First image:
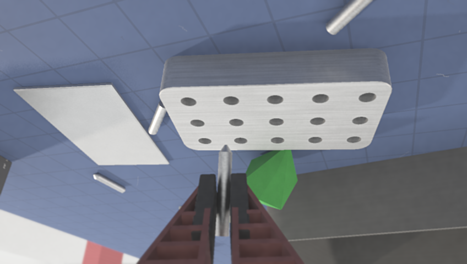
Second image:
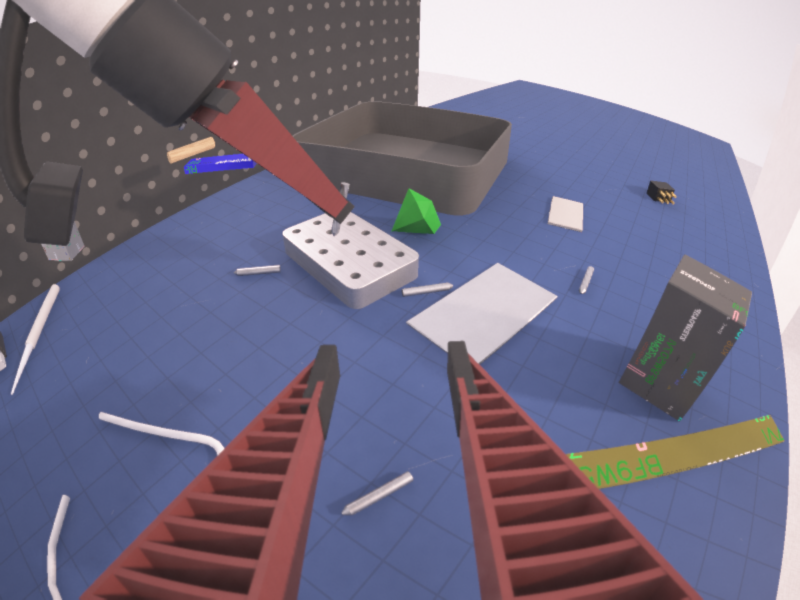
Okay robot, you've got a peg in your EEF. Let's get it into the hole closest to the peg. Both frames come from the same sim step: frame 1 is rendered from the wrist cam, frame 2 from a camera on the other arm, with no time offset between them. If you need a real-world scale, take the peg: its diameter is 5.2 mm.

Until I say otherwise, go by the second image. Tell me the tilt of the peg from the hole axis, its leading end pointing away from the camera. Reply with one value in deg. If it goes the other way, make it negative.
-8
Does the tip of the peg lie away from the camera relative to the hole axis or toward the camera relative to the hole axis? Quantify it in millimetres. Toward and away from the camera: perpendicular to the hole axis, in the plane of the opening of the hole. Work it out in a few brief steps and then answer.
The second image: leading end at (334, 236), hole at (338, 263)
The first image: leading end at (225, 144), hole at (231, 100)
Let g be the gap along the axis, d the offset away from the second image's camera, and s the offset to the right in the second image
s ≈ -1.3 mm
In the second image it looks 17.0 mm out along the axis: 0.82 g + 0.57 d = 17.0
In the first image it looks -0.8 mm across the axis (right is positive): 0.93 d - 0.38 s = -0.8
Solving: g = 21.7 mm, d = -1.4 mm
Answer: 1.4 mm toward
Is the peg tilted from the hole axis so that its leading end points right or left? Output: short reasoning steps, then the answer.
Leading end at (334, 236)
30 mm back along its center line: (343, 190)
If it were straight, that would be at (330, 192)
The difference has a component of 13.6 px right
At about 1.69 px/mm, that's 13.6 / 1.69 = 8.0 mm
Its tail end leans asin(8.0 / 30) = 15° that way, so its leading end points left
Answer: left
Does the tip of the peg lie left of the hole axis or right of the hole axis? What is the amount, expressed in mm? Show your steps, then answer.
Leading end at (334, 236), hole at (338, 263)
Gap along the axis ≈ 21.7 mm
Pushed straight in, it lands at (336, 264)
Its miss has a component of 2.1 px left
Scale that way ≈ 1.53 px/mm
Offset = 2.1 / 1.53 = 1.4 mm
Answer: 1.4 mm left
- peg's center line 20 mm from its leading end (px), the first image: (223, 196)
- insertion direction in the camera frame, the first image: [0.05, -0.88, 0.47]
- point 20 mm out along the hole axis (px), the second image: (336, 237)
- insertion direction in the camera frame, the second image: [-0.01, 0.77, 0.64]
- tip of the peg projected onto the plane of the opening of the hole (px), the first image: (229, 98)
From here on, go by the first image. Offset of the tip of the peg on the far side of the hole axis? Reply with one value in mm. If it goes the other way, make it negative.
-1.8
